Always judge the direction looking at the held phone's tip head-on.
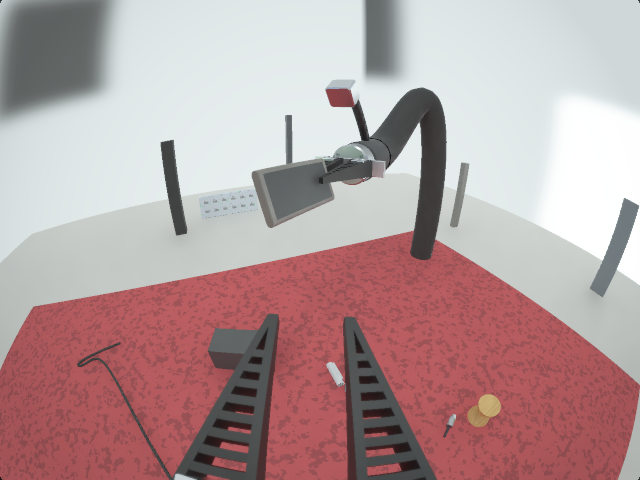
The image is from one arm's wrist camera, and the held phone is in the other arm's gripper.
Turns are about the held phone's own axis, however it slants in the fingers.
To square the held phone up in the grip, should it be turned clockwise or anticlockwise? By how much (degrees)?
Clockwise, 19.1 degrees
